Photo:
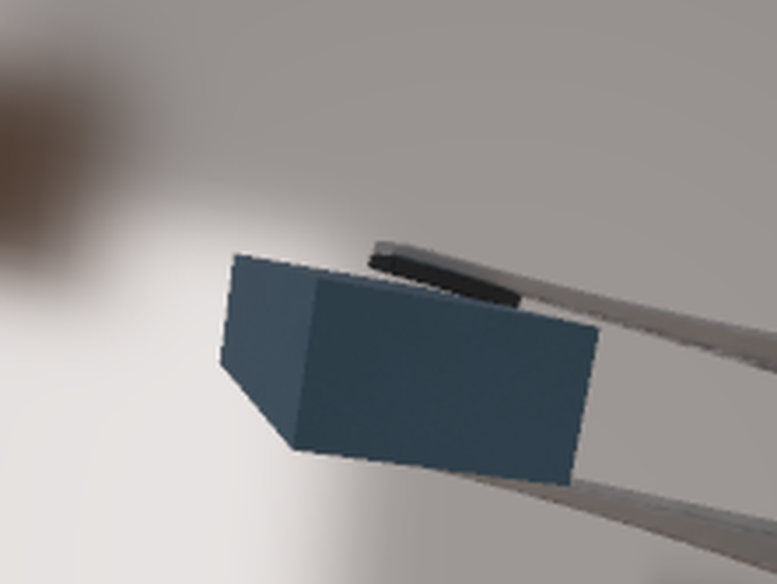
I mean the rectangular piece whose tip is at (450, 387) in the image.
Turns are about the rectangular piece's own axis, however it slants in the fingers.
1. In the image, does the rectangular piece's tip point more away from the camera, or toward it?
toward

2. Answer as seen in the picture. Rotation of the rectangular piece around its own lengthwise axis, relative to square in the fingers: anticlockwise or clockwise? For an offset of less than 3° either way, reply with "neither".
anticlockwise
